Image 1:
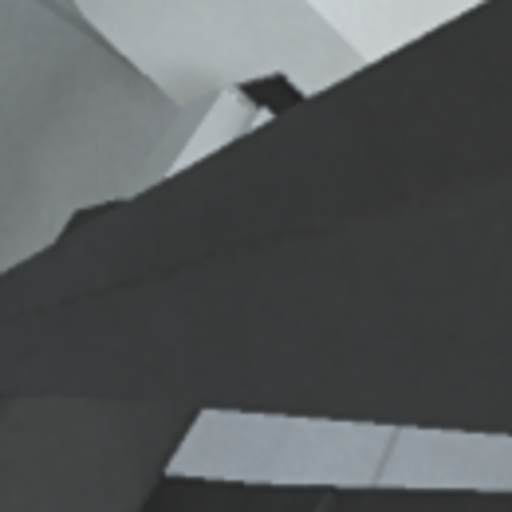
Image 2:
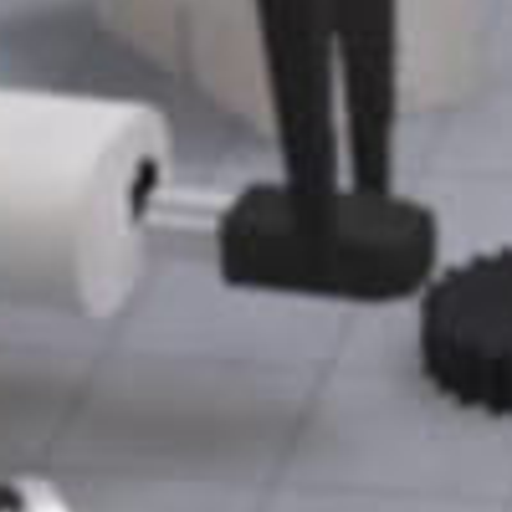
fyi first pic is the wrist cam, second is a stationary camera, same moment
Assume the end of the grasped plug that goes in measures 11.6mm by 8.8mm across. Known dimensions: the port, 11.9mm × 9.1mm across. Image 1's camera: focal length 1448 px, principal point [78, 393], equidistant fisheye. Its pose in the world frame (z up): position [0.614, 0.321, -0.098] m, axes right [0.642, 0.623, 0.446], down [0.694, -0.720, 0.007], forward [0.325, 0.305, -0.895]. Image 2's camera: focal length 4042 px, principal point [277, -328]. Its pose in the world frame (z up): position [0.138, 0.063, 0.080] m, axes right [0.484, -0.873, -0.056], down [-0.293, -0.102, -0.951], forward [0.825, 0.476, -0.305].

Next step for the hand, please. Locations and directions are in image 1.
Shift the grasped plug 3.7 mm right and 3.6 mm towards the camera. Then guide it straight in.
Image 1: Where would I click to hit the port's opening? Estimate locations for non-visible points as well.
[304, 123]
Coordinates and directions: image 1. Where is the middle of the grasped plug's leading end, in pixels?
[250, 133]
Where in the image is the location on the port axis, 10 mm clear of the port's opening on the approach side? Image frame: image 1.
[251, 207]
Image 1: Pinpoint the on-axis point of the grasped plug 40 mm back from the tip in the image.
[19, 491]
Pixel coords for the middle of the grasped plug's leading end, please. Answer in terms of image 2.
[152, 222]
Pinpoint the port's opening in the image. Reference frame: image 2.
[144, 190]
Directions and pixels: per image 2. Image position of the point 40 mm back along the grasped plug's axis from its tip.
[381, 249]
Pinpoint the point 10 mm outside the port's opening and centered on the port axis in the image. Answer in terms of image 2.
[200, 196]
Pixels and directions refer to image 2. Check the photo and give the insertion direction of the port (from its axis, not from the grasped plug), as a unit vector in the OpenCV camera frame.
[-0.93, -0.06, 0.35]
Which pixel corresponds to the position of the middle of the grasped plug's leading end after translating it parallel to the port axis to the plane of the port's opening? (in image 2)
[141, 221]
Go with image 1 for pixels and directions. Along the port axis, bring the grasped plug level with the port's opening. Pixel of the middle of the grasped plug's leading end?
[260, 117]
